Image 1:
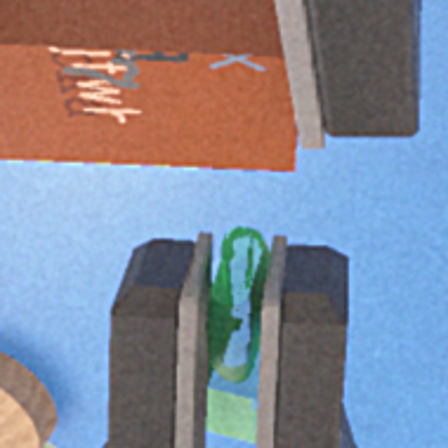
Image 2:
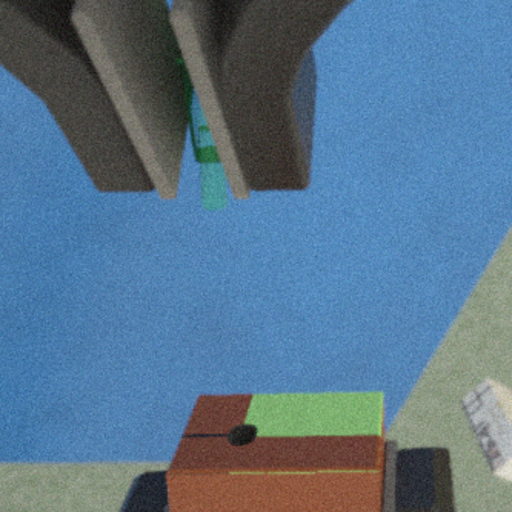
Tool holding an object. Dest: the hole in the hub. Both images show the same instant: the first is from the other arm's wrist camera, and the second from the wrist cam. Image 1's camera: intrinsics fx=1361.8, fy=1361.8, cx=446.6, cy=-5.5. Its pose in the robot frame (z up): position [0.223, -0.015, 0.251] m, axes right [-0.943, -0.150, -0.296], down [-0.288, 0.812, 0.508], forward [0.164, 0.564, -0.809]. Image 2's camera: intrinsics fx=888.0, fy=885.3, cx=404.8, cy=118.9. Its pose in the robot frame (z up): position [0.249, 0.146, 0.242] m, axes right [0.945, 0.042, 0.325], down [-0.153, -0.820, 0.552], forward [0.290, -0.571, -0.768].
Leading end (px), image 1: (236, 243)
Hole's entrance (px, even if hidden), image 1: (204, 93)
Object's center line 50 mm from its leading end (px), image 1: (245, 389)
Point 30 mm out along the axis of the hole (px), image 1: (222, 259)
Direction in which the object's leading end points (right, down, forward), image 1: [0.11, -0.52, -0.85]
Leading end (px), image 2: (214, 205)
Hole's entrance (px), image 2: (242, 434)
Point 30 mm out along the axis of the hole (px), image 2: (222, 199)
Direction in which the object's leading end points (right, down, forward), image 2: [0.00, 0.98, 0.20]
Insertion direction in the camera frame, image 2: [0.03, 0.96, 0.27]
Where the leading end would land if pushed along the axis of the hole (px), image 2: (234, 428)
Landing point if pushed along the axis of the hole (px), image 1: (221, 81)
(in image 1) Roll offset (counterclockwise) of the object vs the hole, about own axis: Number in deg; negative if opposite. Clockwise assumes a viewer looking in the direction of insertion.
12
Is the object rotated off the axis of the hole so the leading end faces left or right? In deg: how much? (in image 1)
Right, 1°
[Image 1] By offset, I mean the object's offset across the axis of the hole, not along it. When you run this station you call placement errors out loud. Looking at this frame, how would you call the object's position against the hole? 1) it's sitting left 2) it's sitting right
2
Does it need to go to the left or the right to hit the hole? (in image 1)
left
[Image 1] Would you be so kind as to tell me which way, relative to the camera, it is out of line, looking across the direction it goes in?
Away from the camera
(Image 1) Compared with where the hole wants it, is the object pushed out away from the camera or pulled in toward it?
Pushed out
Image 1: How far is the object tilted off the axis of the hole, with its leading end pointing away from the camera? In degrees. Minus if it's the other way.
-4
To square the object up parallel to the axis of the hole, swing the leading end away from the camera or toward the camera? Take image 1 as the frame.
Away
